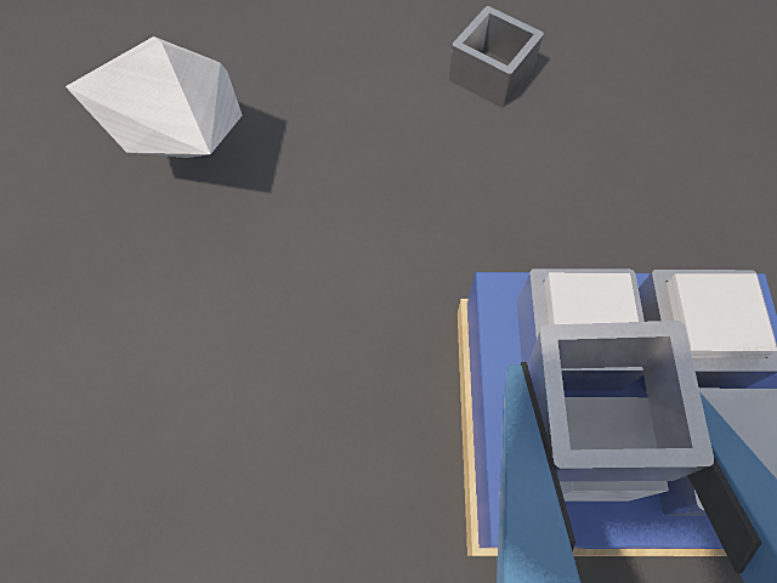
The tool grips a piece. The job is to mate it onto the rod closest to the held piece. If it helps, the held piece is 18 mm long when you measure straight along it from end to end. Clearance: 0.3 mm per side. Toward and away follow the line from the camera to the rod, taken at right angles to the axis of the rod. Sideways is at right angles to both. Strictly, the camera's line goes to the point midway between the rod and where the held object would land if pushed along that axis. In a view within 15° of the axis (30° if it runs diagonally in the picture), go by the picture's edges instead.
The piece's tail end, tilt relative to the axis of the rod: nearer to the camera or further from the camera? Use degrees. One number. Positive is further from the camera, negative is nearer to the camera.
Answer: -5

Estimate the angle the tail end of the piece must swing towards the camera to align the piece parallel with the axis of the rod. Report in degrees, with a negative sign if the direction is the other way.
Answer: -5

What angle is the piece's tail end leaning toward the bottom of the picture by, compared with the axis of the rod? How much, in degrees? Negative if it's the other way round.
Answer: -3

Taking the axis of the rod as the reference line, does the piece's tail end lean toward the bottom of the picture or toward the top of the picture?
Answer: Up

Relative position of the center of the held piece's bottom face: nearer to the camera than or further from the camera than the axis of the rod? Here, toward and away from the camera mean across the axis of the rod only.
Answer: Nearer

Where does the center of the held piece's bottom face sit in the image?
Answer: (599, 415)

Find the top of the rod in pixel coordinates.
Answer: (614, 442)

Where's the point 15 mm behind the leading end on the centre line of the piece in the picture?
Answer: (617, 395)

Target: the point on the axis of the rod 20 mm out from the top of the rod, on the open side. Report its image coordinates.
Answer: (651, 422)

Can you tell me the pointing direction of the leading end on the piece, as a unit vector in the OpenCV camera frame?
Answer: [0.10, 0.41, 0.91]

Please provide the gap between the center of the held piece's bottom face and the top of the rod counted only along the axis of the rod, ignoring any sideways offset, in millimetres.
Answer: 6 mm

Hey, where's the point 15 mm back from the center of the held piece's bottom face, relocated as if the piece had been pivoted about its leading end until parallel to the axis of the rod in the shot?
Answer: (626, 396)

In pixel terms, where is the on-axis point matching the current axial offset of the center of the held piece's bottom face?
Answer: (625, 436)

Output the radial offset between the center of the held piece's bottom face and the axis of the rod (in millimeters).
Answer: 6 mm
